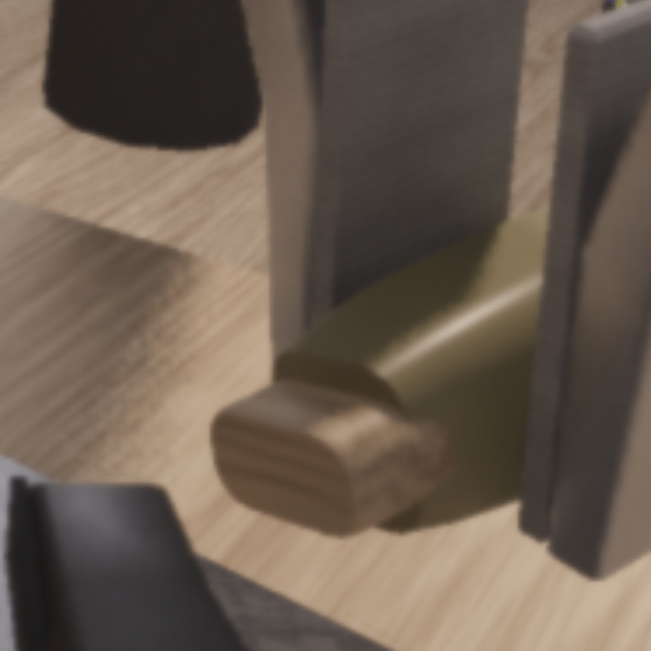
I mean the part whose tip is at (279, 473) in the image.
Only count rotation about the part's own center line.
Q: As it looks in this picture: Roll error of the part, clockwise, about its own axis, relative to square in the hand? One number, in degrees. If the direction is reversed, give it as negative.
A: -16.9

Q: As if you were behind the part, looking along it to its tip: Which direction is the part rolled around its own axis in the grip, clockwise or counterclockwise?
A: Clockwise

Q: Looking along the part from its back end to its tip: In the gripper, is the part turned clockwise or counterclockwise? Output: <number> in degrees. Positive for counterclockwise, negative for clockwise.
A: -16.9
